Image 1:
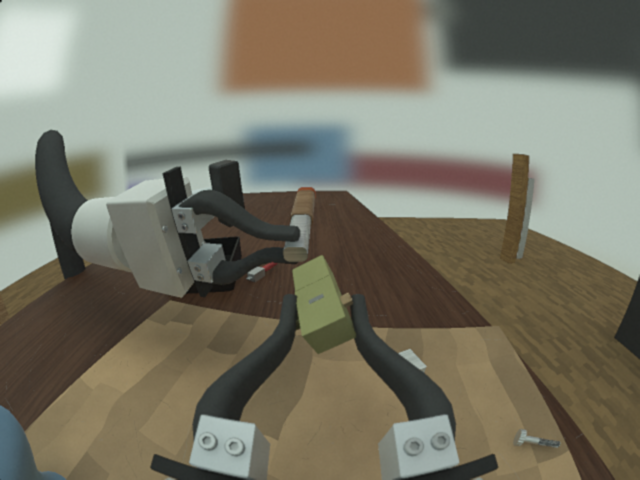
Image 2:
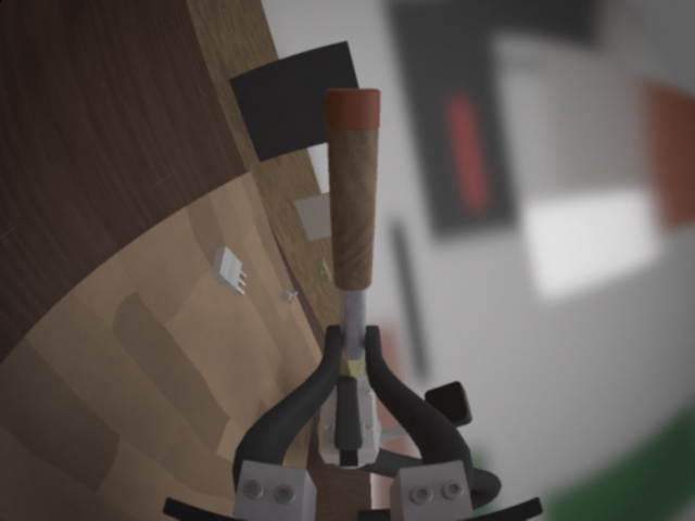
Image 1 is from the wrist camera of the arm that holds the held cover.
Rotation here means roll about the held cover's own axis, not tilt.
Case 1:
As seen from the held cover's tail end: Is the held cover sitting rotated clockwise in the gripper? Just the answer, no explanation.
no

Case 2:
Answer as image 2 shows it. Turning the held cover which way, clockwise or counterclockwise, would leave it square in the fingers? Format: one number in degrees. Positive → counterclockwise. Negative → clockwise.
25
